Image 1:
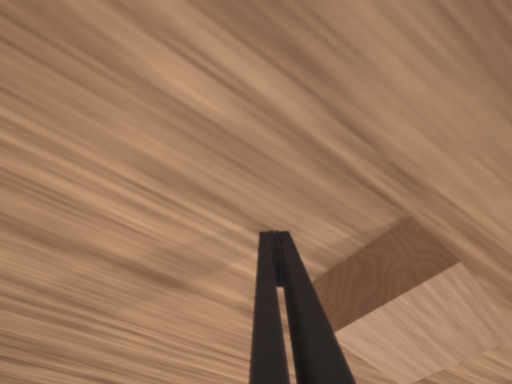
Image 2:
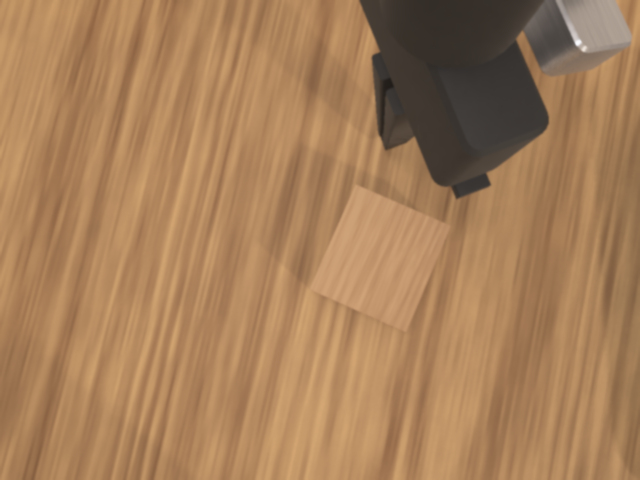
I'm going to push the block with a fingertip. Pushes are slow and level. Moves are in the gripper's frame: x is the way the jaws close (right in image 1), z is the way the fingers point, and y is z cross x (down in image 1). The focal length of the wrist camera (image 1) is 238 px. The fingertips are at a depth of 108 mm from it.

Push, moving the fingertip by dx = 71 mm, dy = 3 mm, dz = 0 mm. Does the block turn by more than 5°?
Yes

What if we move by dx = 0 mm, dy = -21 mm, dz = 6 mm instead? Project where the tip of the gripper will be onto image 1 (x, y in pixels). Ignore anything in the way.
(273, 194)

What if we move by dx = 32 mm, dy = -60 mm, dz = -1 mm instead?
(373, 101)
